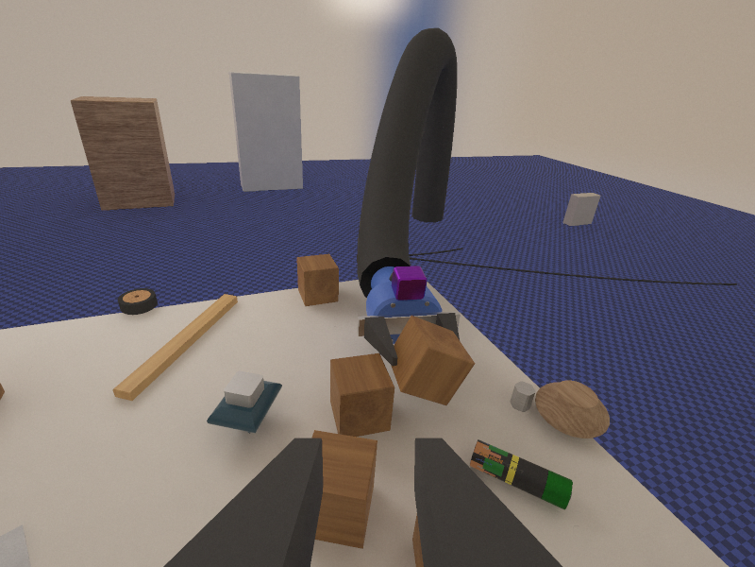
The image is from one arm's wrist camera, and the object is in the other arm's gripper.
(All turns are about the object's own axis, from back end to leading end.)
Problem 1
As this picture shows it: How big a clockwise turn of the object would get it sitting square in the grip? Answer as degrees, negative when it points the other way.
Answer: -25
